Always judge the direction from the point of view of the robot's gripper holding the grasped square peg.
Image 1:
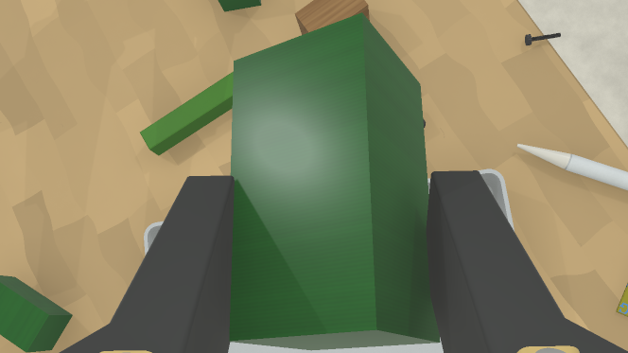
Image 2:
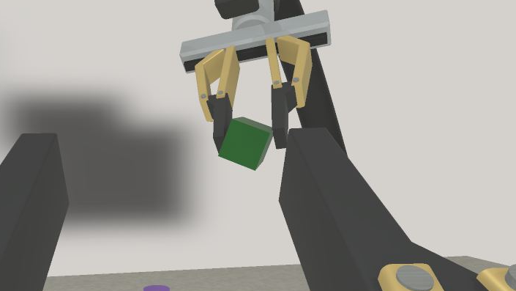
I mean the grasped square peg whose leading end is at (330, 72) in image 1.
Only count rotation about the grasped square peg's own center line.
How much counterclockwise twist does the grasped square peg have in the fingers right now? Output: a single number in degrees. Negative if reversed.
28.7
